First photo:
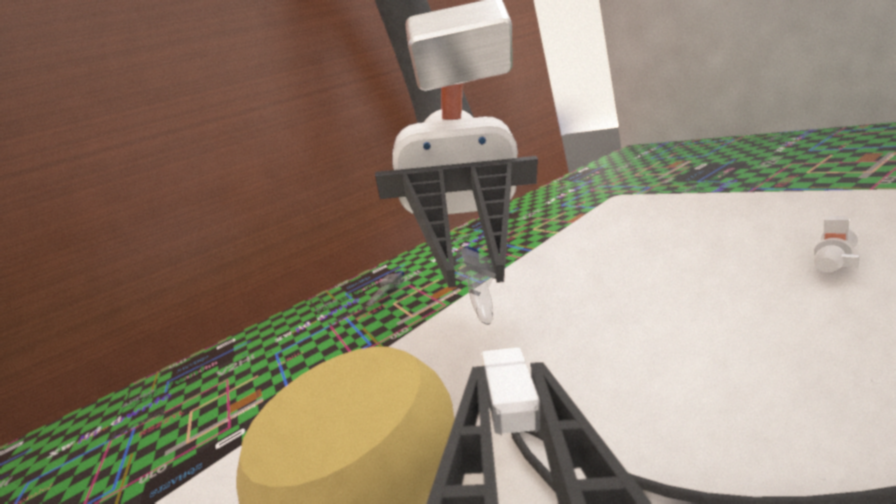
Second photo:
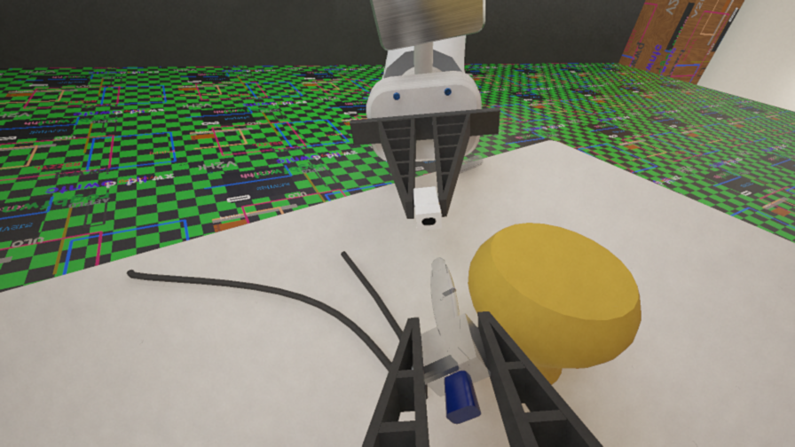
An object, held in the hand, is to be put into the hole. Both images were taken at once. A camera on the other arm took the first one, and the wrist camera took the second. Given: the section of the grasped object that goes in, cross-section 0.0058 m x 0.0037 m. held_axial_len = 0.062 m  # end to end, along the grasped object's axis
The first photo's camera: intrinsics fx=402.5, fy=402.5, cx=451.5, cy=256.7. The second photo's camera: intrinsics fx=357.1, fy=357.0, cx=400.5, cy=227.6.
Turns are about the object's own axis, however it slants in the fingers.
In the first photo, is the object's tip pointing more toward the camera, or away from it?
Toward
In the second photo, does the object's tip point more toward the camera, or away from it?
Away
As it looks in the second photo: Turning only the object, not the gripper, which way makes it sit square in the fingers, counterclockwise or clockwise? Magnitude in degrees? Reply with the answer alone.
Clockwise, 29°
